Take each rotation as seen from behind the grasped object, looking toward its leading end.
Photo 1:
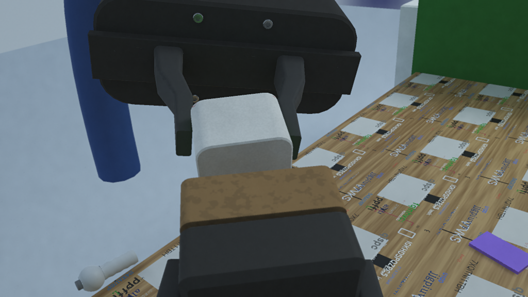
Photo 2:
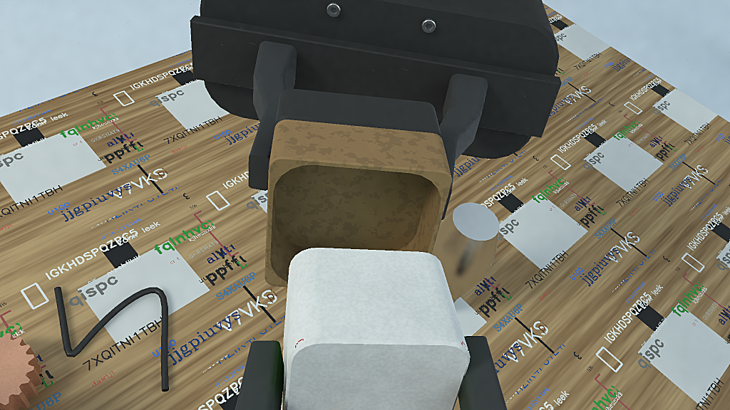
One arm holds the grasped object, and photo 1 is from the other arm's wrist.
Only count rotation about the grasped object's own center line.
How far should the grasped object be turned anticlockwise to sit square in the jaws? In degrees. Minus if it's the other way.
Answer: 9
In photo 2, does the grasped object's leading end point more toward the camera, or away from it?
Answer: Away
